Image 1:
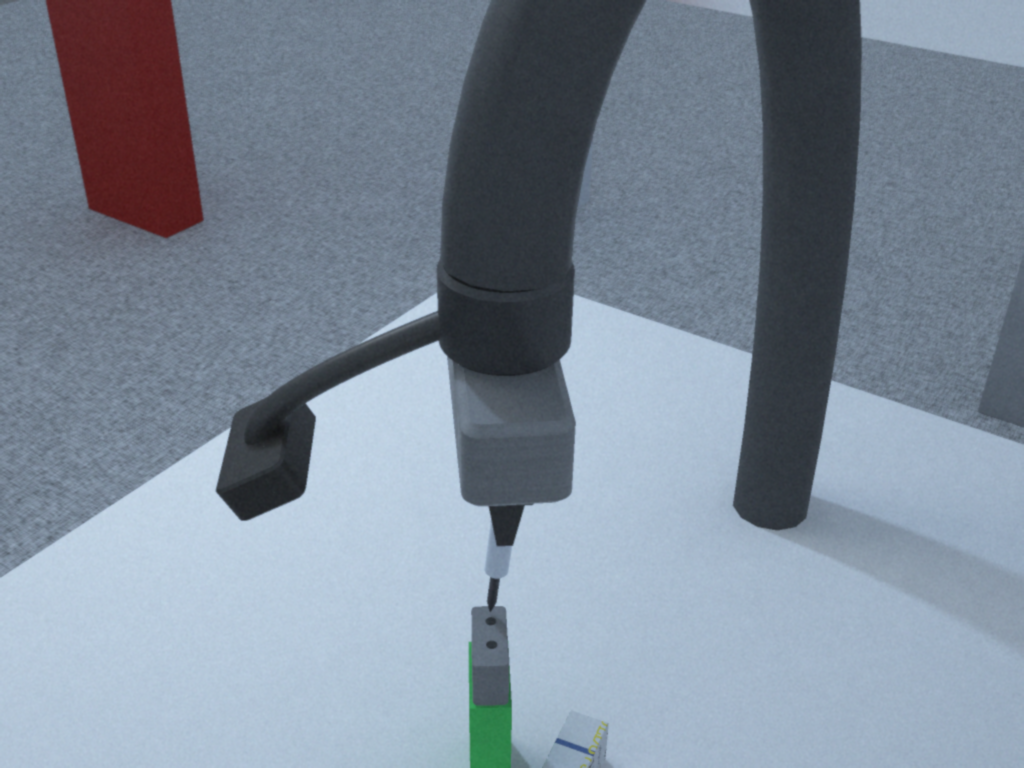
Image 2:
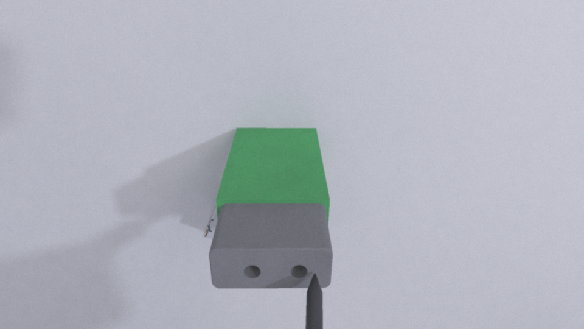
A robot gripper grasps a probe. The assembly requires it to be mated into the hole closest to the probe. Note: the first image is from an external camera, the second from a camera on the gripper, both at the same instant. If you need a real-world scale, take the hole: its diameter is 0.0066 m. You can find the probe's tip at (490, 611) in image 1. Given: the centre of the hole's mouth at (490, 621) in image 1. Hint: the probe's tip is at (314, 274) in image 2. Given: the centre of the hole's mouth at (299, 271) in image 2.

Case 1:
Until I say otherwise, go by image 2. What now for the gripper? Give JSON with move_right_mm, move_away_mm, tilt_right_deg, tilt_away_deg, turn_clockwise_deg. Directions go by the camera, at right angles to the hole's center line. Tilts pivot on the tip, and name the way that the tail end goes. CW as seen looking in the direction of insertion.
{"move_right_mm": -6.0, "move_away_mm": -0.3, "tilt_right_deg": 5, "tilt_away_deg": -5, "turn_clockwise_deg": 0}
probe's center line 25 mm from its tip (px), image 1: (494, 582)
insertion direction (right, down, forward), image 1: [-0.01, 0.83, 0.55]
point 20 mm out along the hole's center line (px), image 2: (301, 312)
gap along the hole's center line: 2 mm
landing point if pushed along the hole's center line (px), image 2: (314, 271)
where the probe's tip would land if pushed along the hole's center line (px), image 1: (490, 613)
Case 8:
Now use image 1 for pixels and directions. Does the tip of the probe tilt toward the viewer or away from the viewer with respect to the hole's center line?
away
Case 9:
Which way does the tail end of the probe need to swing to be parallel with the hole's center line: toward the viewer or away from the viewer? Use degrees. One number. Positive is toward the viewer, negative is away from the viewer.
-4
